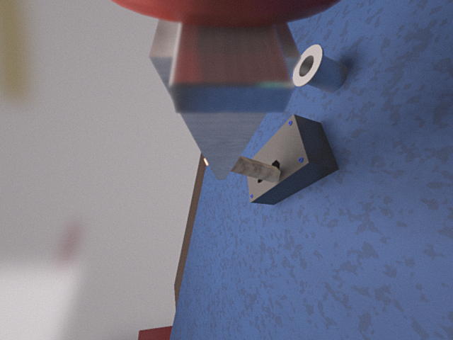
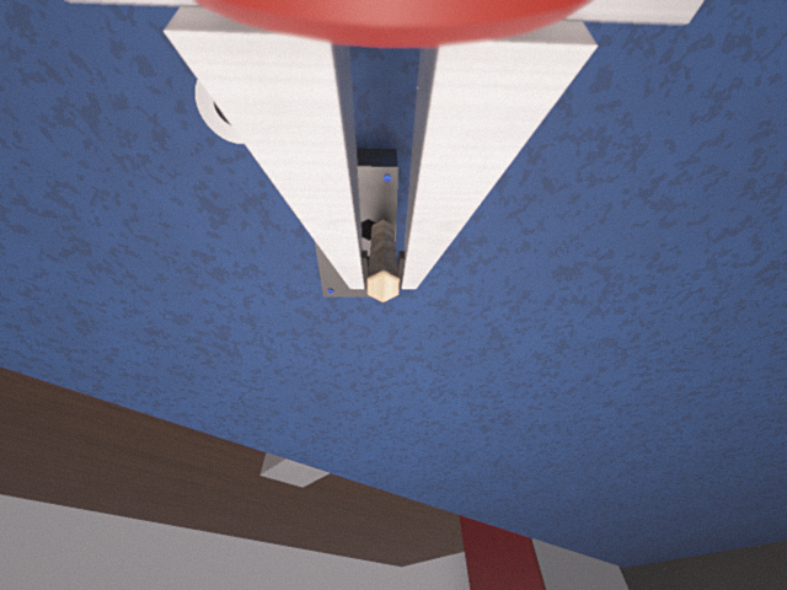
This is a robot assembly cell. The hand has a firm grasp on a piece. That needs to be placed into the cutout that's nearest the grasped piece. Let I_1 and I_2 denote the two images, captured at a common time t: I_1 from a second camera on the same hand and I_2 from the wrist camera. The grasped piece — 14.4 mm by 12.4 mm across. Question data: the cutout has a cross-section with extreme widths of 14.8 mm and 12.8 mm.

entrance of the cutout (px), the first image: (275, 167)
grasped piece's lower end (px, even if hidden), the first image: (275, 175)
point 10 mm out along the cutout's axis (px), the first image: (266, 165)
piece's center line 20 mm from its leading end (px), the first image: (258, 170)
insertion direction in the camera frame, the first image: [0.92, 0.15, 0.35]
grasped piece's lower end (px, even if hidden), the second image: (383, 231)
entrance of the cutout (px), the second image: (368, 230)
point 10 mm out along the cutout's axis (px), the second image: (367, 238)
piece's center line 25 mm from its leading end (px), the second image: (383, 247)
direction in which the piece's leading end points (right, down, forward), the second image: [-0.03, -0.51, 0.86]
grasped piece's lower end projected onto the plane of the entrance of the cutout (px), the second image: (383, 229)
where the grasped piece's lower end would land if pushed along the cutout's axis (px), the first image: (277, 175)
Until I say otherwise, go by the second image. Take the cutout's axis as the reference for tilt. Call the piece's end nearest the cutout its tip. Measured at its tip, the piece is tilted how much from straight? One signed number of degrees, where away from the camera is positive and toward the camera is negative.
+10°
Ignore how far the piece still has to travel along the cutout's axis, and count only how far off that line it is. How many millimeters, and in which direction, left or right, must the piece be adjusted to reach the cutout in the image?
8.6 mm, left
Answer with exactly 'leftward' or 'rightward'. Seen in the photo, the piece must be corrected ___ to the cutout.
leftward
